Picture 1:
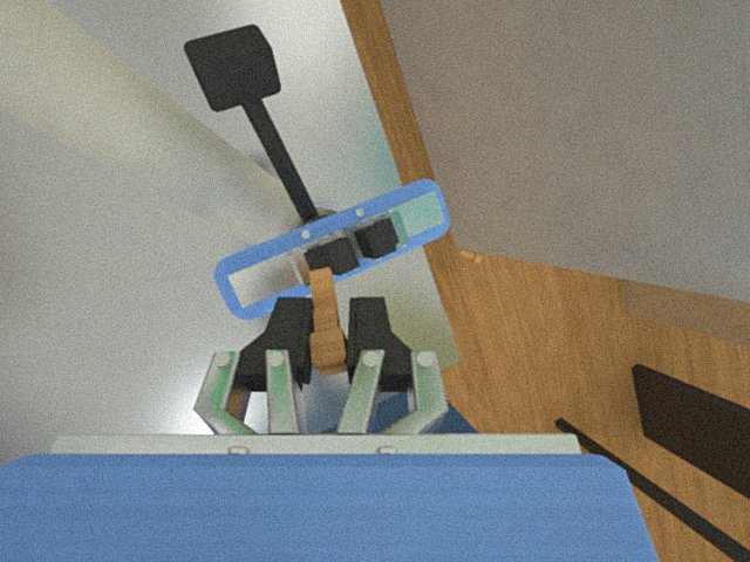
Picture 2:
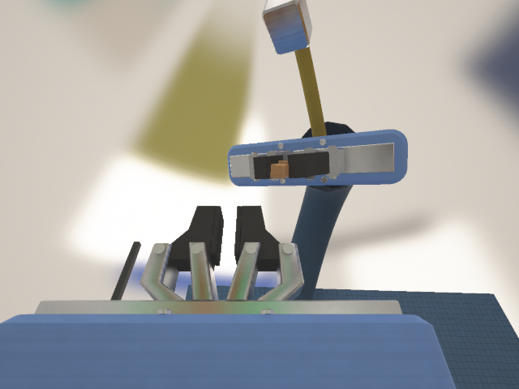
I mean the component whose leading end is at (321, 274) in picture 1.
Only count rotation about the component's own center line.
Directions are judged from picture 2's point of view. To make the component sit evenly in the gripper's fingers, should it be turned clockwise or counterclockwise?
Counterclockwise
